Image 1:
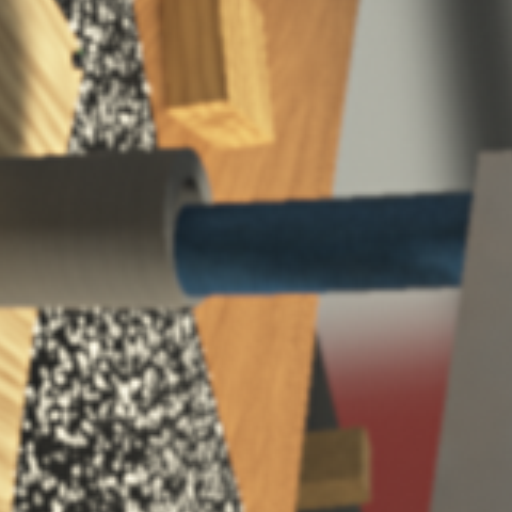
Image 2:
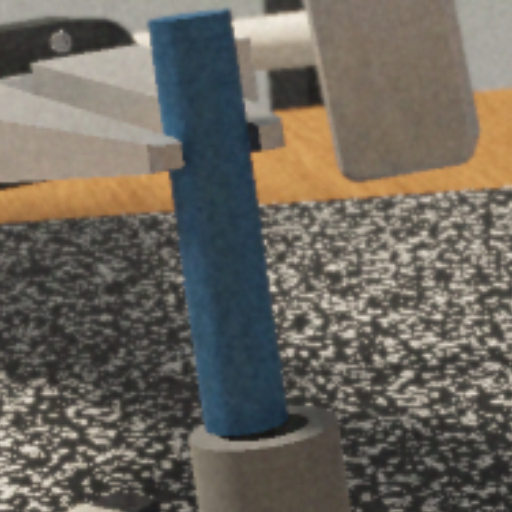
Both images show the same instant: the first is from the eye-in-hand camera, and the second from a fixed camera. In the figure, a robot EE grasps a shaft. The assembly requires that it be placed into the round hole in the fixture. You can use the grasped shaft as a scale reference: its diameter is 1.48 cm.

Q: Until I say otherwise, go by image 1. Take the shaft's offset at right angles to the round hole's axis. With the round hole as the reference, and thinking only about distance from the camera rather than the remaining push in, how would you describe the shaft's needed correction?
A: Further from the camera
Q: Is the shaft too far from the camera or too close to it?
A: Too close to the camera, by 2.9 mm.
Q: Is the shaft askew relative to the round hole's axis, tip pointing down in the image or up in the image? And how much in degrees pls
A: 0 degrees
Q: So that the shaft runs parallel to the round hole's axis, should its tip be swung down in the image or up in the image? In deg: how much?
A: 0 degrees
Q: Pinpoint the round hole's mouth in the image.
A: (192, 226)
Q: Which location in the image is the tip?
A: (188, 250)
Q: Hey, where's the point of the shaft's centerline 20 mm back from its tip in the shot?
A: (311, 246)
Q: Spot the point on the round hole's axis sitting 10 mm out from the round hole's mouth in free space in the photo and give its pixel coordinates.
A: (251, 224)
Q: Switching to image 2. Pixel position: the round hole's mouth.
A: (263, 427)
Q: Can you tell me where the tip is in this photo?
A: (246, 422)
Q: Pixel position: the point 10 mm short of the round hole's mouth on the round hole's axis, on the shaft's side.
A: (255, 370)
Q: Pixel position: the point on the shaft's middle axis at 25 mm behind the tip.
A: (226, 282)
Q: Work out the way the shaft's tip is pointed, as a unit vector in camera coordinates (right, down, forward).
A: [0.14, 0.99, 0.02]
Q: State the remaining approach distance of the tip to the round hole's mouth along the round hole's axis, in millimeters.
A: 0.1 mm
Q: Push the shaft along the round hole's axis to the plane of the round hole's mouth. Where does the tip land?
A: (246, 423)
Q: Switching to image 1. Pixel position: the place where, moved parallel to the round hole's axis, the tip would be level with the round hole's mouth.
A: (187, 250)
